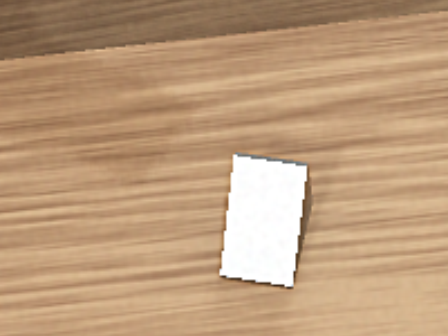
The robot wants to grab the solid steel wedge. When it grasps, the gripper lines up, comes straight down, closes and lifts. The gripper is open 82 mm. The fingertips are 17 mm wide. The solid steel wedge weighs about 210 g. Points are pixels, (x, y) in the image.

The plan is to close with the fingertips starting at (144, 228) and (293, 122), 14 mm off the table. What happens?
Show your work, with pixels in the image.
Way in: clear.
The fingers overlap it by 20 mm from their tips.
They only catch its edge, so the first finger pushes it aside.
Answer: A finger catches its edge, and pushes it aside.
